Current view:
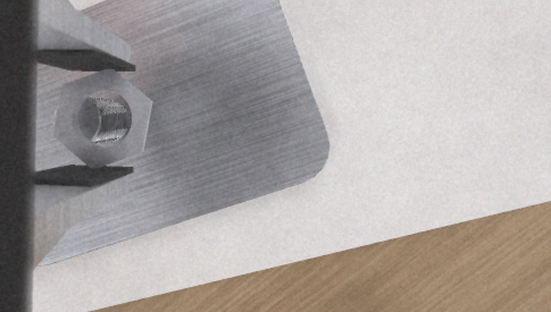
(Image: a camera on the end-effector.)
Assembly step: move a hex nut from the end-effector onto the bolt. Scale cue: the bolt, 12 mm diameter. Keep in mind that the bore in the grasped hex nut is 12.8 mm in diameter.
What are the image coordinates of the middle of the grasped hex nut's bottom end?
[106, 118]

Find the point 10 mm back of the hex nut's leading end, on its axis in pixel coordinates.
[101, 118]

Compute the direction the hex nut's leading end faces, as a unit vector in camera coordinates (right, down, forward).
[0.10, -0.01, 1.00]

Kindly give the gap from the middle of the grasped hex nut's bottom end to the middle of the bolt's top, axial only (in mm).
3.4

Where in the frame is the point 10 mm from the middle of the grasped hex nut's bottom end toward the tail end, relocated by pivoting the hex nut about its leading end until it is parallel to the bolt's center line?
[95, 118]

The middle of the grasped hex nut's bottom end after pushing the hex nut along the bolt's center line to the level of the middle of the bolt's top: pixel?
[109, 118]

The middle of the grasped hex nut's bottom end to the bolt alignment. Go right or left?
left

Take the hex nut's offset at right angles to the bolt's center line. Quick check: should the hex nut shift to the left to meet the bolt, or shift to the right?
It should shift to the left.

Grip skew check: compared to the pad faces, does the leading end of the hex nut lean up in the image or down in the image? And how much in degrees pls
0°

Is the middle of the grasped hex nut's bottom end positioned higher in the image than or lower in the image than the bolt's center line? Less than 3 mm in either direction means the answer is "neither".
neither

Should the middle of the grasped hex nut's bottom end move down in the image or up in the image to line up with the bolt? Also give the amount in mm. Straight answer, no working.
0.5 mm down

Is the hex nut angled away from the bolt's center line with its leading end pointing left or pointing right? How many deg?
8° left
